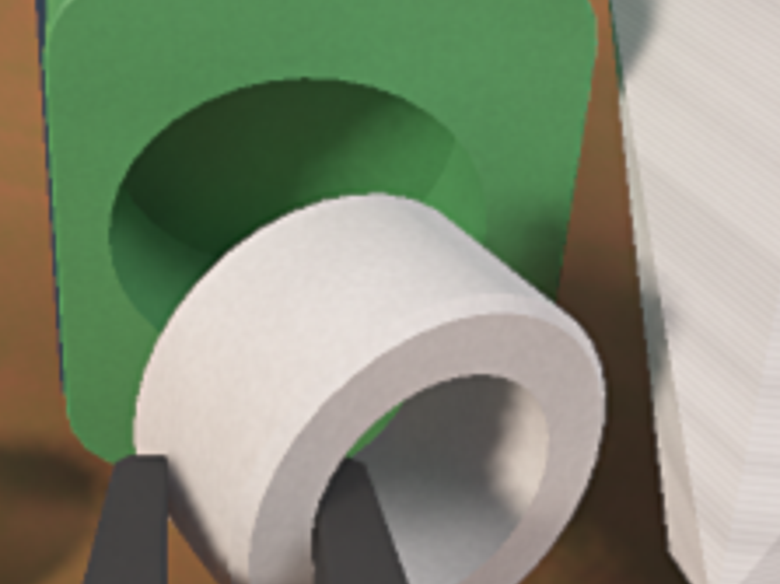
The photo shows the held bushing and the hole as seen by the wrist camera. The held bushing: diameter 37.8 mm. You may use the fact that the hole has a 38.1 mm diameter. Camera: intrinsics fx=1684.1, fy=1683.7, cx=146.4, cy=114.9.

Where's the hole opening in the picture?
[297, 234]
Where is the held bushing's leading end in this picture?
[317, 375]
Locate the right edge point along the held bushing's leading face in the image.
[484, 296]
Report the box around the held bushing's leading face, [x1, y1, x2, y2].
[135, 195, 485, 542]
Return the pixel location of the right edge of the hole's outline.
[486, 210]
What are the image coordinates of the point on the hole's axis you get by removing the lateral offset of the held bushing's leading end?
[314, 357]
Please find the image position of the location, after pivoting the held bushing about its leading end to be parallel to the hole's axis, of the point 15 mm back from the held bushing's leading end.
[334, 497]
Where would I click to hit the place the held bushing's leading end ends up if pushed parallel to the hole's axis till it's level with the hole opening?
[300, 252]
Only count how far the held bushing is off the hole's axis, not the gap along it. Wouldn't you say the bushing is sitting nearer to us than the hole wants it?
No
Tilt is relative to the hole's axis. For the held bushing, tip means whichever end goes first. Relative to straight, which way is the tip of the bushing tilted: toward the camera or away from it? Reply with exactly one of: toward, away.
away
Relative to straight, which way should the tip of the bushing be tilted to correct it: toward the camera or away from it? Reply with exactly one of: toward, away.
toward
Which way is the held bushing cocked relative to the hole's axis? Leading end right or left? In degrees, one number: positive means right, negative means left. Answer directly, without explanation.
-26
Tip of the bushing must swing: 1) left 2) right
2
